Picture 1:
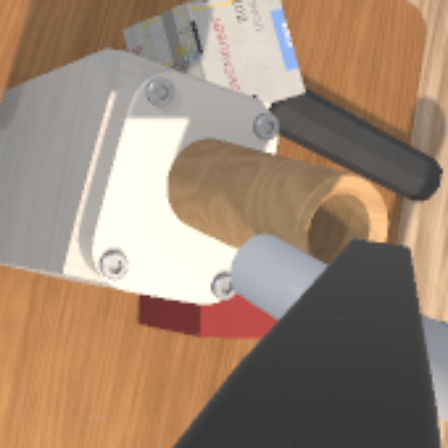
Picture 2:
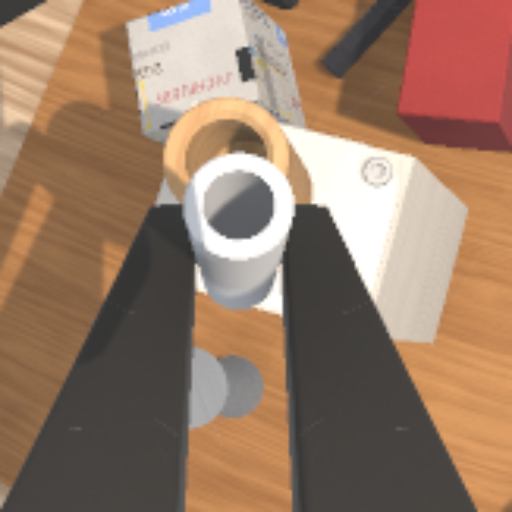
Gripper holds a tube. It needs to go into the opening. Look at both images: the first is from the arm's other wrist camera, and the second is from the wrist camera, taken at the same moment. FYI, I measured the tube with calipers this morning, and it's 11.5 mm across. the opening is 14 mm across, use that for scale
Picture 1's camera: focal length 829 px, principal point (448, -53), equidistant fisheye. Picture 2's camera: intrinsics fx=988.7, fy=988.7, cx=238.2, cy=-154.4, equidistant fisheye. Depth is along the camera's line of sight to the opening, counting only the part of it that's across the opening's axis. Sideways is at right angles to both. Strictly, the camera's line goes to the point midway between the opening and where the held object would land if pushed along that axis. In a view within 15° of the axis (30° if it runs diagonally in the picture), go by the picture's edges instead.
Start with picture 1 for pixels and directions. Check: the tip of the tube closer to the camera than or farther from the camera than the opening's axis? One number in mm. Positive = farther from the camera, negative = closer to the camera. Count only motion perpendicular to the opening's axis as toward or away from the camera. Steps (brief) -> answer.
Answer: Picture 1: tip at (258, 266), opening at (344, 232)
Picture 2: tip at (238, 275), opening at (224, 158)
Let g be the gap along the axis, d the offset away from picture 1's camera, and s the offset downward in picture 1
s ≈ 10.9 mm
In picture 1 it looks -11.4 mm out along the axis: 0.64 g + 0.77 d - 0.04 s = -11.4
In picture 2 it looks 12.5 mm across the axis (down is positive): -0.95 d - 0.31 s = 12.5
Solving: g = 3.0 mm, d = -16.7 mm
Answer: -16.7
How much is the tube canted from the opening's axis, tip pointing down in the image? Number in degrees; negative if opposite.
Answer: -6
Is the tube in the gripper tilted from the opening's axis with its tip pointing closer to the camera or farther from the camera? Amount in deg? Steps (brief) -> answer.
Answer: Tip at (258, 266)
30 mm back along its center line: (391, 343)
If it were straight, that would be at (378, 318)
The difference has a component of 23.3 px farther from the camera
At about 5.25 px/mm, that's 23.3 / 5.25 = 4.4 mm
Its rear end leans asin(4.4 / 30) = 8° that way, so its tip points closer to the camera
Answer: 8° closer
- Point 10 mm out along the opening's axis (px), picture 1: (380, 244)
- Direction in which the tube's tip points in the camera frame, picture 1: [-0.75, -0.10, 0.65]
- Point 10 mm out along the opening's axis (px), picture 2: (214, 148)
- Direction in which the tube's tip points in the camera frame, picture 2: [0.00, 0.53, 0.85]
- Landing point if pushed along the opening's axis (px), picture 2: (241, 275)
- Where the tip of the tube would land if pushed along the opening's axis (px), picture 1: (249, 261)
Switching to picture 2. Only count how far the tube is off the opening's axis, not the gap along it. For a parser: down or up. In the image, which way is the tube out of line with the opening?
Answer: down
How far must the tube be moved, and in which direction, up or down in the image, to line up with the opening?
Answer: 19.8 mm up
